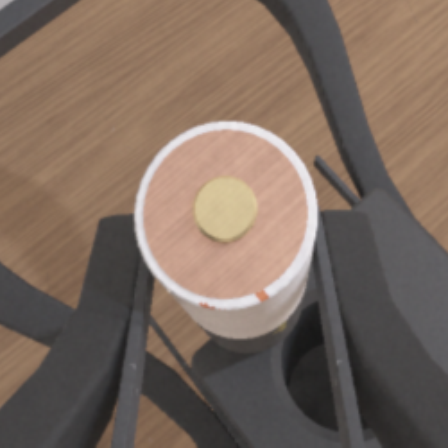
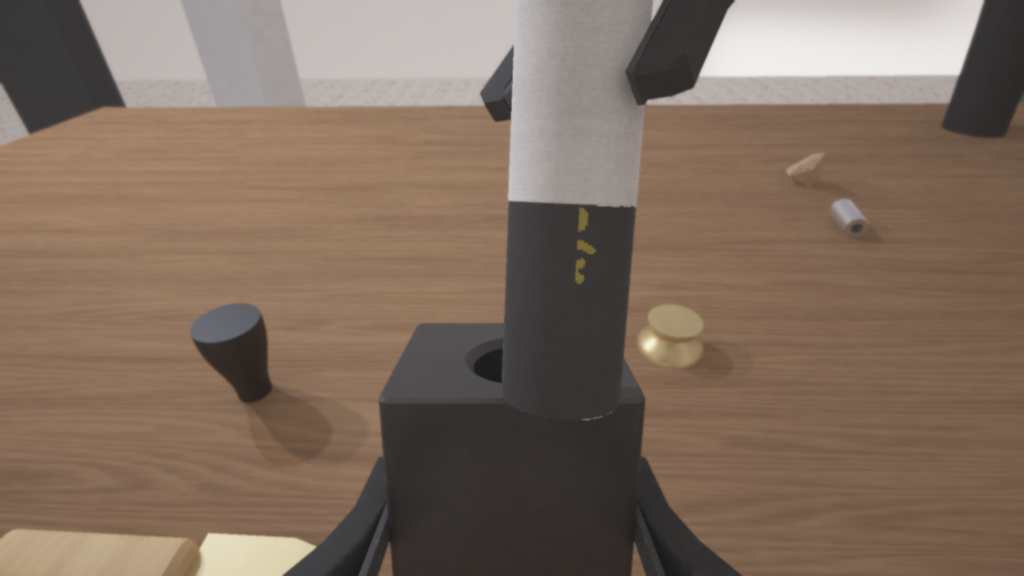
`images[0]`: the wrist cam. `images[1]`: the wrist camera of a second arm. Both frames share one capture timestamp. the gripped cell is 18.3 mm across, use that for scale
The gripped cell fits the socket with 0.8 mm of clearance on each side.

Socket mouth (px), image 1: (343, 359)
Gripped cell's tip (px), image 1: (247, 291)
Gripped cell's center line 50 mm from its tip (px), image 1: (232, 237)
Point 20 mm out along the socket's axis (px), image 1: (347, 336)
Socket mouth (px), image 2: (525, 358)
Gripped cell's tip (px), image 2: (560, 396)
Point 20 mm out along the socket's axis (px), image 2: (526, 254)
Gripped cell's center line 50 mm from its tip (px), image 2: (580, 53)
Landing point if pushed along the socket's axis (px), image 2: (559, 403)
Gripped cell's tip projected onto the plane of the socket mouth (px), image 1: (248, 293)
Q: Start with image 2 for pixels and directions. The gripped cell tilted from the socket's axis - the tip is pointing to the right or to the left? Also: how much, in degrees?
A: Left, 2°
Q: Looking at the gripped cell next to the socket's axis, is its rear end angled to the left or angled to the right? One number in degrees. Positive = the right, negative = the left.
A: 2
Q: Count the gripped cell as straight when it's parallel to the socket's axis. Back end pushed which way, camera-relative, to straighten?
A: Toward the camera.
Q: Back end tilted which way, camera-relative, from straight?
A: Away from the camera.
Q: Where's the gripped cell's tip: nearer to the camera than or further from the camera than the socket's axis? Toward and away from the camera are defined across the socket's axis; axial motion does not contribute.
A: Nearer
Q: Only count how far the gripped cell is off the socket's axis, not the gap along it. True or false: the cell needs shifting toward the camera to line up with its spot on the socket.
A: False
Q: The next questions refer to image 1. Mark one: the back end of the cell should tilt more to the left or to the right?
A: left
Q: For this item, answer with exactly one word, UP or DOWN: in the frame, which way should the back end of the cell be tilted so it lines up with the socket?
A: UP
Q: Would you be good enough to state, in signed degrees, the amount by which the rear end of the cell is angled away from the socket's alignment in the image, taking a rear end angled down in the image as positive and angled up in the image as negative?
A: +5°
